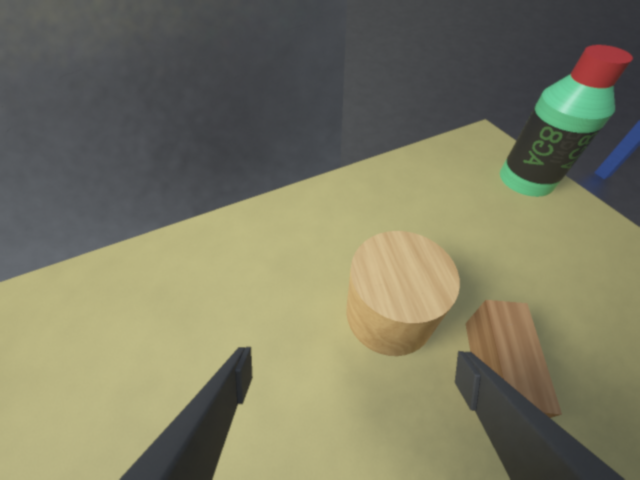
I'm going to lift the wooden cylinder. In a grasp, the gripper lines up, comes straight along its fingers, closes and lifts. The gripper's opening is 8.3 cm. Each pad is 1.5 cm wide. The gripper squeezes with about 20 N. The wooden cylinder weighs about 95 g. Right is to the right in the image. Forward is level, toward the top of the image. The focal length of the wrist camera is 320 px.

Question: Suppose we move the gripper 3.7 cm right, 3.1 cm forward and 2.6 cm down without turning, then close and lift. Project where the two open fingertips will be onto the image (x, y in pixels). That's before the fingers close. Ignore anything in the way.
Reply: [337, 317] and [494, 320]

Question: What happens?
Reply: It slips out as the fingers close.

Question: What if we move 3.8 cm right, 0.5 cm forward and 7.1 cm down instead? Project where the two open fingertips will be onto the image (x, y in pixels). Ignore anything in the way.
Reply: [339, 389] and [480, 392]

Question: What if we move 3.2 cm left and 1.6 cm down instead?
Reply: [189, 372] and [372, 377]

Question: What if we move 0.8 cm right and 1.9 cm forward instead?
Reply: [276, 318] and [463, 321]

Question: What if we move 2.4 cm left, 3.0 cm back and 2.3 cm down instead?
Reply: [195, 454] and [397, 460]

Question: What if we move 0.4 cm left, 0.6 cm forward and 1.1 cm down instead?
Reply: [249, 355] and [435, 359]
